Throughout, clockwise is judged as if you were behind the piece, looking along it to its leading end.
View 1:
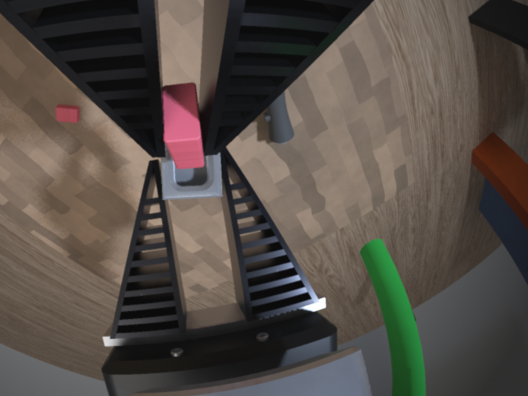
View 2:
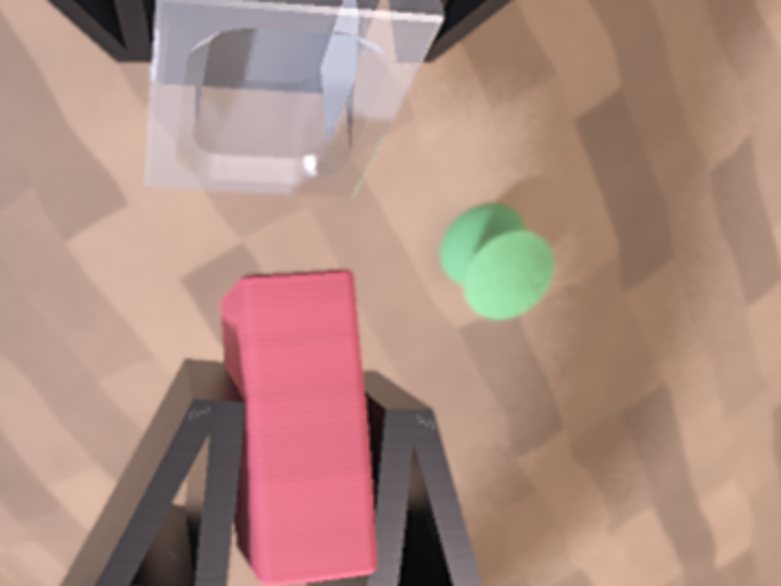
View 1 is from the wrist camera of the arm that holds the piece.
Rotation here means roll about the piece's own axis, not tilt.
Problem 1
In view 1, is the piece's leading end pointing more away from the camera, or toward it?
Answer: Away
